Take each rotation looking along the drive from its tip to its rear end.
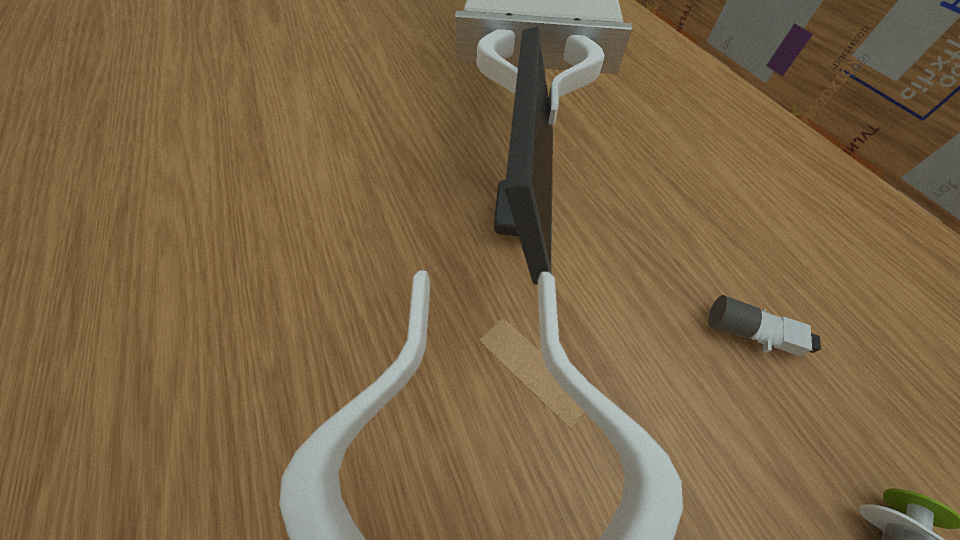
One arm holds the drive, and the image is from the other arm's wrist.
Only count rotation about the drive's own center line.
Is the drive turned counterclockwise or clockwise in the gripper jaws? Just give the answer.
counterclockwise
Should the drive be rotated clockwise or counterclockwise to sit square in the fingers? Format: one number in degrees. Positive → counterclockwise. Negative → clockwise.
-17
